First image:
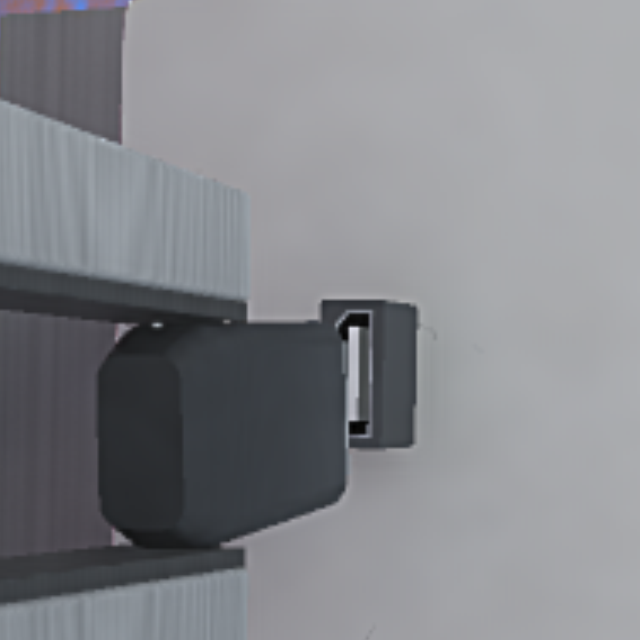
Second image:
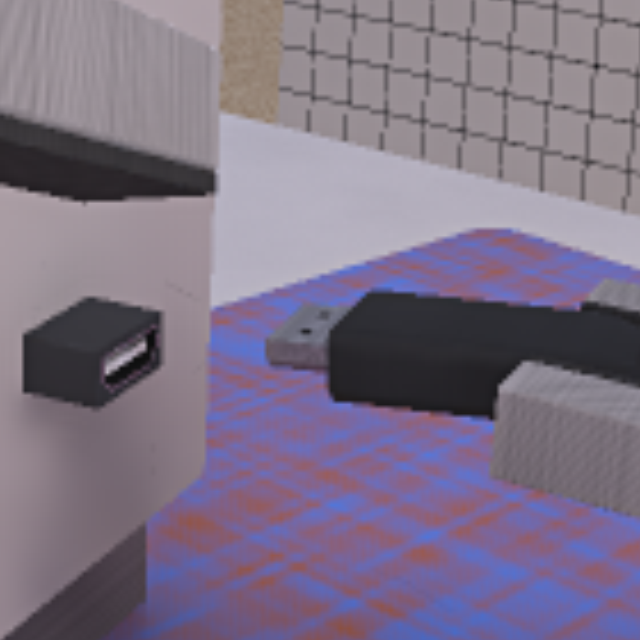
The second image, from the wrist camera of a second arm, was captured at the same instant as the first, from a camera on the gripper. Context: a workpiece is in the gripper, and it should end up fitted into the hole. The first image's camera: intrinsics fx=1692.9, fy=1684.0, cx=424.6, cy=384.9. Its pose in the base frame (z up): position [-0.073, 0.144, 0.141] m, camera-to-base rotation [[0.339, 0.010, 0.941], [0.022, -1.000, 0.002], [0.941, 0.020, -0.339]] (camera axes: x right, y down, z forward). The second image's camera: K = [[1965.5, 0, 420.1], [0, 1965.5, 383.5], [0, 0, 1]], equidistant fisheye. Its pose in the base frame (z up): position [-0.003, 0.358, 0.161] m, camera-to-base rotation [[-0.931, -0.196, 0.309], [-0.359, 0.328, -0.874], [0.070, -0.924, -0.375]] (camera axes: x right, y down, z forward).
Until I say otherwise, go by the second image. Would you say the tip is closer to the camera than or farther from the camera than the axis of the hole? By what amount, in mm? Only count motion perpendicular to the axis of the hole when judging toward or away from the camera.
Farther, 1.2 mm
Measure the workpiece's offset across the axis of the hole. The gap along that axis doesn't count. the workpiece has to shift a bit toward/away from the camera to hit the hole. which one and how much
toward, 1.2 mm
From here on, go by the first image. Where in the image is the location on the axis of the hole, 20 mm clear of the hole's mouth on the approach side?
(279, 370)
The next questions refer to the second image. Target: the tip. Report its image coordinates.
(284, 336)
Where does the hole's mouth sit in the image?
(130, 359)
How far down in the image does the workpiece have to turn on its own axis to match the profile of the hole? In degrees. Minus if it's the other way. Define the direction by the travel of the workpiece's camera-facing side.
-2
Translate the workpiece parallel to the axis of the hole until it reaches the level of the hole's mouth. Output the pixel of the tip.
(145, 308)
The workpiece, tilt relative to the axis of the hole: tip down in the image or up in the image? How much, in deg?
Down, 5°
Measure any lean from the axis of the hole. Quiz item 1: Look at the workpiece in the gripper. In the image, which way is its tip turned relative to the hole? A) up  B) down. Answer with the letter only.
B
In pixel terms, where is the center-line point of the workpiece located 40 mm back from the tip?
(588, 369)
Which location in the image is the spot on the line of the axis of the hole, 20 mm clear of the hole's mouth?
(267, 389)
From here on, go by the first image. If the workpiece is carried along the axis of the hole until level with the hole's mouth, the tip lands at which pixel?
(397, 408)
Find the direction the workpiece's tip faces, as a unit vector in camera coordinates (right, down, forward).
[0.27, -0.05, 0.96]
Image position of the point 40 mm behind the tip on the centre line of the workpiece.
(173, 436)
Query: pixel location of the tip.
(329, 408)
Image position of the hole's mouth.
(350, 373)
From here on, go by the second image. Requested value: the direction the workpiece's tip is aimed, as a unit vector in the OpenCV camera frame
[-0.95, -0.11, 0.29]
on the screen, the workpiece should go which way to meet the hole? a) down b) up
a
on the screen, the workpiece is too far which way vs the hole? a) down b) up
b
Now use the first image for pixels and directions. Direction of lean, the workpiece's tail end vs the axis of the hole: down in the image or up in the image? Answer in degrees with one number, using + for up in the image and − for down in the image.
-3
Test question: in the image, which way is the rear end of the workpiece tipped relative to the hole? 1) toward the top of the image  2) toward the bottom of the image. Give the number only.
2
